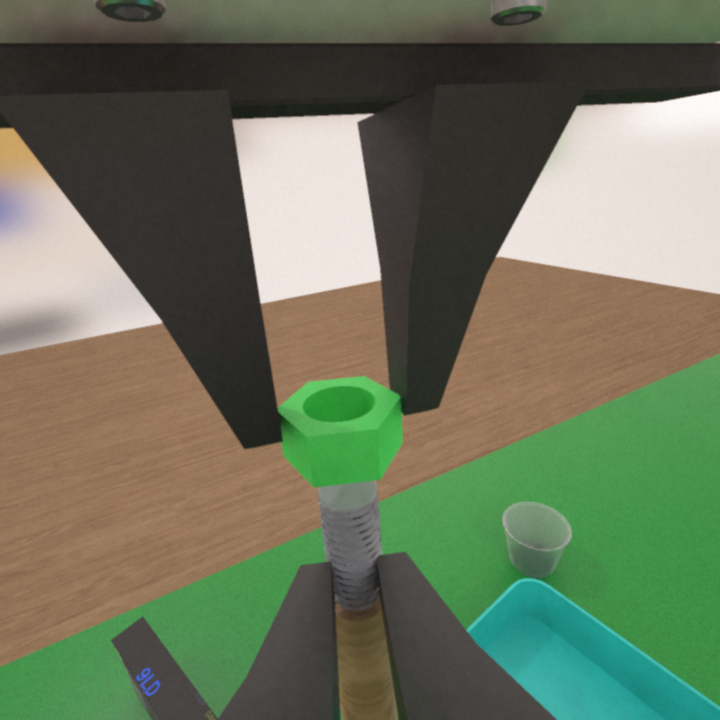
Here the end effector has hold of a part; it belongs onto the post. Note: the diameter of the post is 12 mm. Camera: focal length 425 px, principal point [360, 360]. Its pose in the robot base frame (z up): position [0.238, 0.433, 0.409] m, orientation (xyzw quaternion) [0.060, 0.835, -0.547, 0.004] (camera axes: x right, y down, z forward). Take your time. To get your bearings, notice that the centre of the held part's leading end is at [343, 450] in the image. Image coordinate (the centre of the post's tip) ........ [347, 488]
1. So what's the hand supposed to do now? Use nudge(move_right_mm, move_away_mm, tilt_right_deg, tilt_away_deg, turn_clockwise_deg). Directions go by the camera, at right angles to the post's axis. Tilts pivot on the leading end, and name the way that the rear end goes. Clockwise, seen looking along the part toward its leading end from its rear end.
nudge(0.0, 0.0, 0, 0, 0)
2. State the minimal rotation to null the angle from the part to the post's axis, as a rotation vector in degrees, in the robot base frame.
[0, 0, 0]
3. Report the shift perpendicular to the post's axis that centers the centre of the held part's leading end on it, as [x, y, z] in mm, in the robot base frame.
[0.0, 0.0, 0.0]
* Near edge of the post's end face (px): [349, 509]
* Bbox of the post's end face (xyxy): [318, 469, 377, 509]
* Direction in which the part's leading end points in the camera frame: [0.07, 0.91, 0.40]
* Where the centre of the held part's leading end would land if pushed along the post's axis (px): [347, 488]
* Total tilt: 0°
